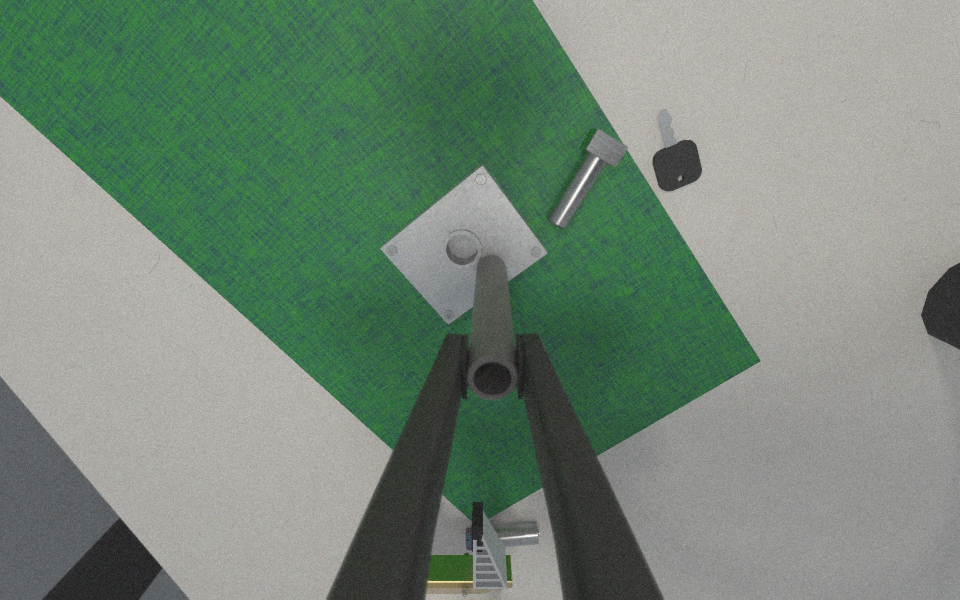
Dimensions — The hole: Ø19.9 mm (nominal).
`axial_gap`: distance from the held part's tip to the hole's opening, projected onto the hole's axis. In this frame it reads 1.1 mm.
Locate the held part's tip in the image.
[491, 269]
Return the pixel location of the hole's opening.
[461, 249]
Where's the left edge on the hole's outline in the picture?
[446, 248]
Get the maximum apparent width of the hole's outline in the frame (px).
32 px
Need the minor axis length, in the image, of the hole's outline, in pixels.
30 px
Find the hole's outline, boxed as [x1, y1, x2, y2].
[446, 234, 477, 265]
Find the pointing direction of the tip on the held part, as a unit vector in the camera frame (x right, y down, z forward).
[0.00, -0.38, 0.93]
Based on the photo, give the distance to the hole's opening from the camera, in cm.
27.0 cm
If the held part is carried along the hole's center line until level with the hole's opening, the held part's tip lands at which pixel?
[491, 268]
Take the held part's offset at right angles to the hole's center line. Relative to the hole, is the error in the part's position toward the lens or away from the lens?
Away from the lens
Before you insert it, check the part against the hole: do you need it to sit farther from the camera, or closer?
Closer
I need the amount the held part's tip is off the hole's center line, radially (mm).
22.4 mm
